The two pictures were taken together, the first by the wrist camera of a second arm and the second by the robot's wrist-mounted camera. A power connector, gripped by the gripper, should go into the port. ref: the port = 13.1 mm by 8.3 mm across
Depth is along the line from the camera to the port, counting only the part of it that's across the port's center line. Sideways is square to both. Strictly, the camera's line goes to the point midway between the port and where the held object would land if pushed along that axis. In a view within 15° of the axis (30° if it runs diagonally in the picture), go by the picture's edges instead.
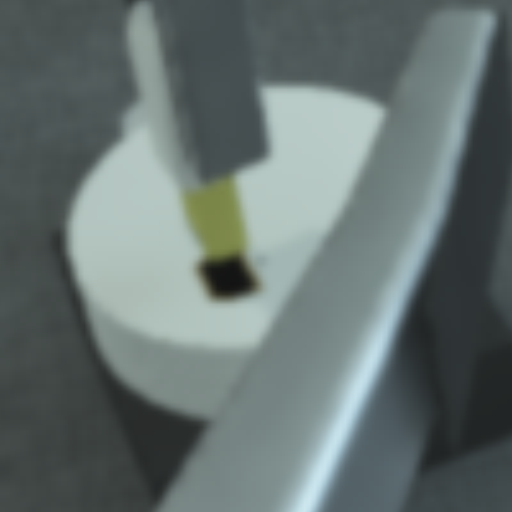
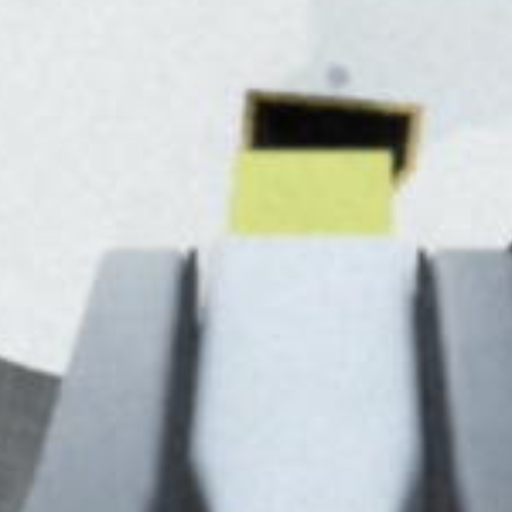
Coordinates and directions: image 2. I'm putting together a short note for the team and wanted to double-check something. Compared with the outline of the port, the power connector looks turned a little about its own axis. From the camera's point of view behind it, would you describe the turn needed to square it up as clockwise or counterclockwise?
Clockwise
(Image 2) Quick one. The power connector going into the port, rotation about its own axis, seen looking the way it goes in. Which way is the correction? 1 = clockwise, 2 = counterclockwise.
1
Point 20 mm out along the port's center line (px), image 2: (330, 274)
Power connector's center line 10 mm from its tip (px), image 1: (207, 194)
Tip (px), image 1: (217, 236)
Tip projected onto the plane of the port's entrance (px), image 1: (224, 268)
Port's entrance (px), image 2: (328, 150)
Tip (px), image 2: (311, 193)
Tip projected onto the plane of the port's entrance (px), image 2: (311, 146)
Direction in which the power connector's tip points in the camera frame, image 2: [0.01, -0.52, 0.85]
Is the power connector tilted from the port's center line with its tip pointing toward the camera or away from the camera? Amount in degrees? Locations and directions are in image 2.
Away, 1 degree
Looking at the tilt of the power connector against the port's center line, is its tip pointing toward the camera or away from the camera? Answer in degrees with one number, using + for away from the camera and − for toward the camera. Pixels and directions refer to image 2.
1
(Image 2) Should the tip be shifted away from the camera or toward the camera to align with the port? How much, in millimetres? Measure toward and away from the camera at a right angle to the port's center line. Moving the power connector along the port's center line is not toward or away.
Away, 0.3 mm
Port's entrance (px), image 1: (226, 274)
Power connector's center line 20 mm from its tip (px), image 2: (309, 324)
